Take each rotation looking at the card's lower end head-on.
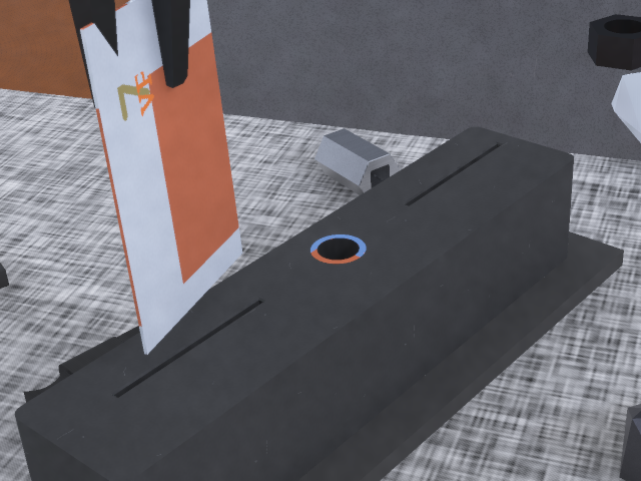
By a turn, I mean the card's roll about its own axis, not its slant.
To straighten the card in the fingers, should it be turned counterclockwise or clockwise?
Counterclockwise
